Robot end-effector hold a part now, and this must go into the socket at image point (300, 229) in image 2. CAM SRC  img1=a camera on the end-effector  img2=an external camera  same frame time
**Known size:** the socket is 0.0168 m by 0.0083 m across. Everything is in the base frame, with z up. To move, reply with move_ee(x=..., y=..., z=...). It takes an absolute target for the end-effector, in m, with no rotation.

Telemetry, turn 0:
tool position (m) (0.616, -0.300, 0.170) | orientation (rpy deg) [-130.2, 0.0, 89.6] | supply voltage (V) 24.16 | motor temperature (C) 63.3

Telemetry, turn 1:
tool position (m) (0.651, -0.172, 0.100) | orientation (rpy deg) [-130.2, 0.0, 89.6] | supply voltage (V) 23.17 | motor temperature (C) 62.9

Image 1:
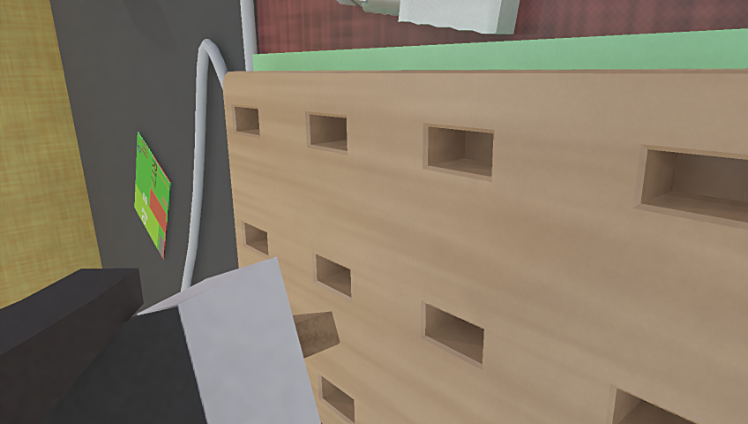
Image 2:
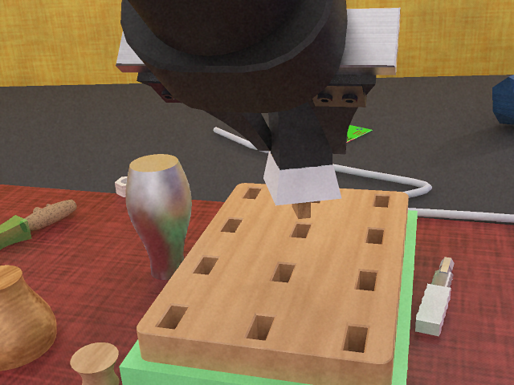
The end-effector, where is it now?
(0.651, -0.172, 0.100)
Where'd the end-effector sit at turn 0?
(0.616, -0.300, 0.170)
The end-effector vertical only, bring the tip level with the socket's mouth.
move_ee(x=0.651, y=-0.172, z=0.072)
